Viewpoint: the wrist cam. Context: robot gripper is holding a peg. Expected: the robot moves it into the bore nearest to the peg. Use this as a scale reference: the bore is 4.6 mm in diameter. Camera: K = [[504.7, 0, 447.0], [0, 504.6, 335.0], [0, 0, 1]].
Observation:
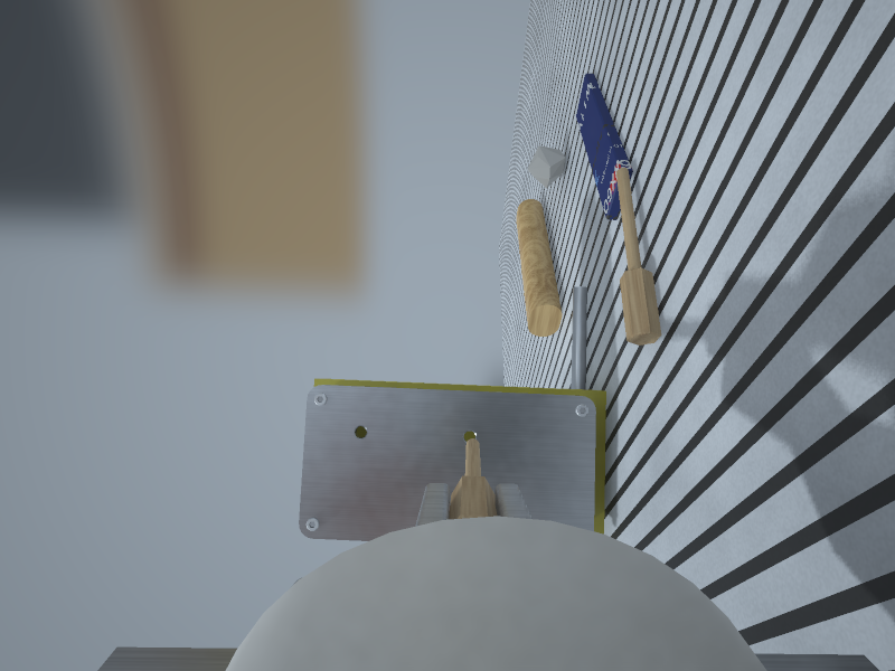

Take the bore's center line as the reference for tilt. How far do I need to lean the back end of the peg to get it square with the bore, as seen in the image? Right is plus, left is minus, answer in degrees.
2°
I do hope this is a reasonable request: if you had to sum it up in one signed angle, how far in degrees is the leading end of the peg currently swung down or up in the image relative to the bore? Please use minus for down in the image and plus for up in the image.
+8°
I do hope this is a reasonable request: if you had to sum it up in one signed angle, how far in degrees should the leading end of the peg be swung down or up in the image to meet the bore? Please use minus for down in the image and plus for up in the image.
-8°
